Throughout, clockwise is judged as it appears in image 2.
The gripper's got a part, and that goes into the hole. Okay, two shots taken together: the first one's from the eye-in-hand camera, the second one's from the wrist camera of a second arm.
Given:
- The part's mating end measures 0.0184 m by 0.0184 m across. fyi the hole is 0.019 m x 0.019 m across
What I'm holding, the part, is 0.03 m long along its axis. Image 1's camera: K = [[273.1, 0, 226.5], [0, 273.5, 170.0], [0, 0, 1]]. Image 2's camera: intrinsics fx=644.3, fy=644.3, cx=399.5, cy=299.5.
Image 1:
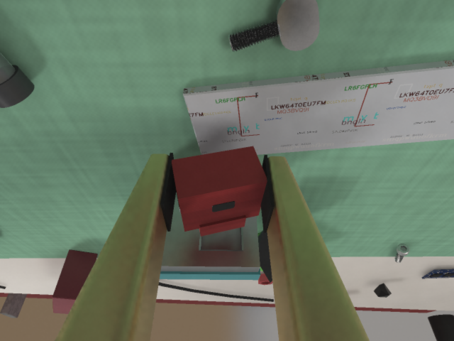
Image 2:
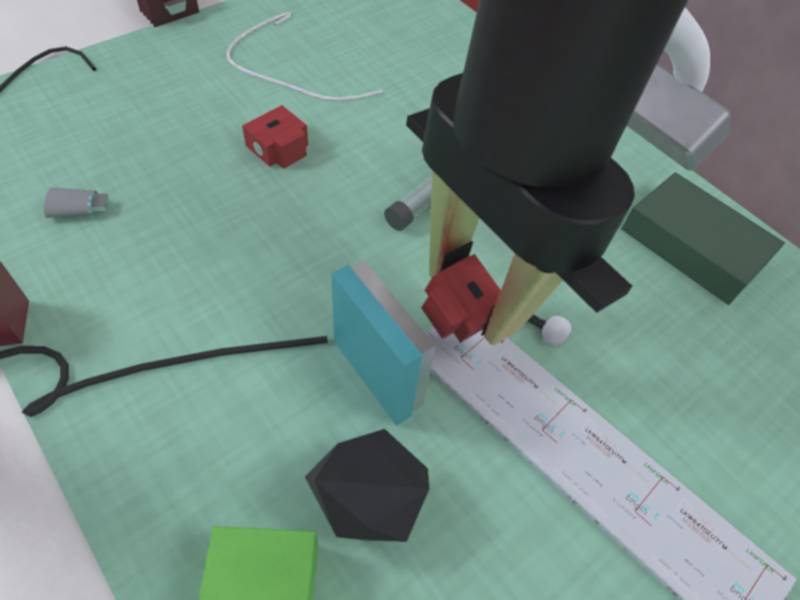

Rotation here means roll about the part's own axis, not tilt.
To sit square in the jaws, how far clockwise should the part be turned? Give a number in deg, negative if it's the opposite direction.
-14
